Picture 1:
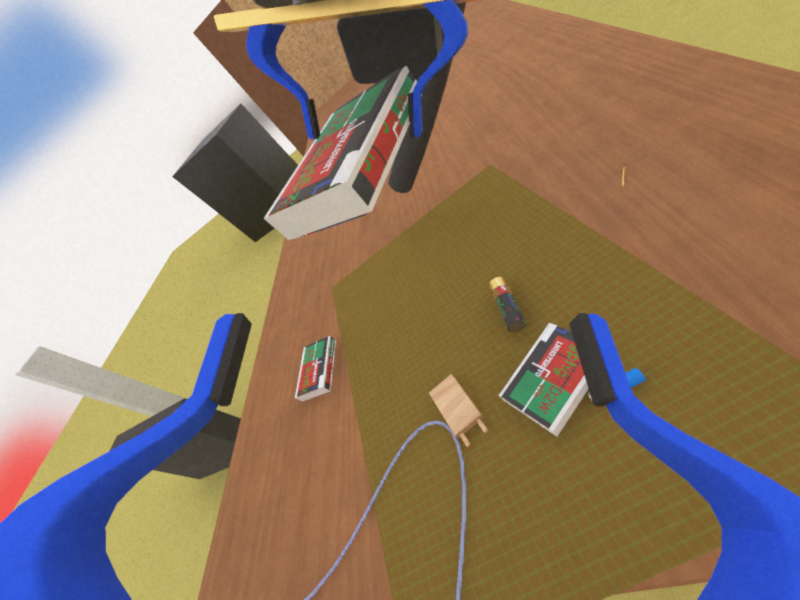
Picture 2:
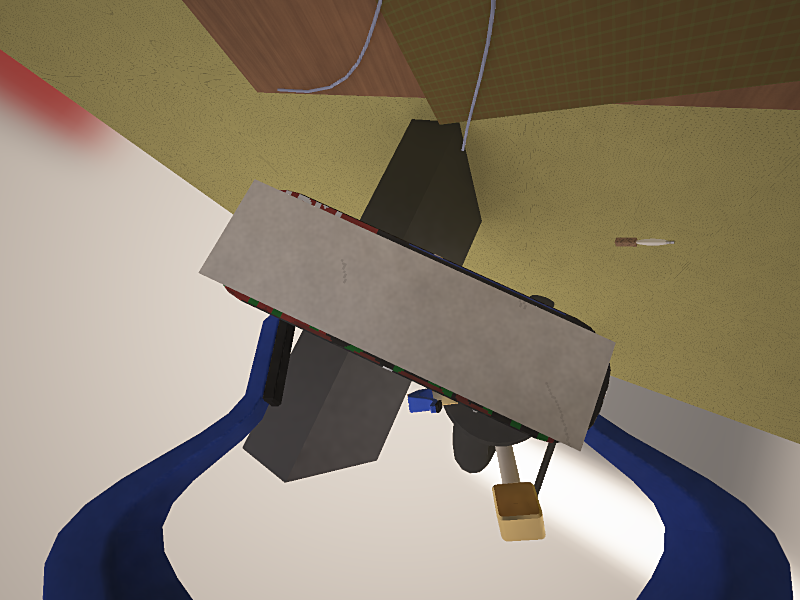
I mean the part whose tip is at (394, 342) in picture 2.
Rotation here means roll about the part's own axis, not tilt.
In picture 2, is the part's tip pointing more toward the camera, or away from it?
away
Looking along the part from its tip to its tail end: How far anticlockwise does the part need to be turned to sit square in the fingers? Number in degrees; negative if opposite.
-25
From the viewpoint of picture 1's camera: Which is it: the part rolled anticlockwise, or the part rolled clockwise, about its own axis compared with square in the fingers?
anticlockwise
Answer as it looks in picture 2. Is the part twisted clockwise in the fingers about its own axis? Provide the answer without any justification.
yes
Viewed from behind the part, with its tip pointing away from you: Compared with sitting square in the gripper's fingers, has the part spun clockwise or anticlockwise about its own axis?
clockwise
